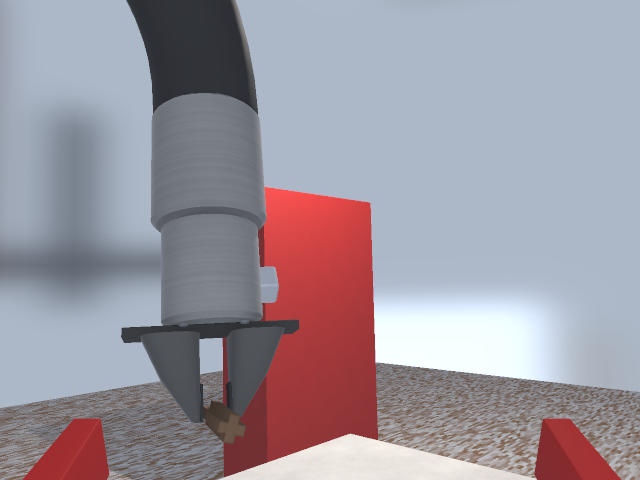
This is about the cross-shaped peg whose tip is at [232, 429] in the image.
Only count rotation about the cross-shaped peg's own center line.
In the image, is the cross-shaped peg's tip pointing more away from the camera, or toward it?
Toward

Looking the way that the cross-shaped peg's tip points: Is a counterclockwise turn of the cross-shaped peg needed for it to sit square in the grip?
No

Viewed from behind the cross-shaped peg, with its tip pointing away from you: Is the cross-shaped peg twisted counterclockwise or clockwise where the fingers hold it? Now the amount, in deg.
Counterclockwise, 16.4°
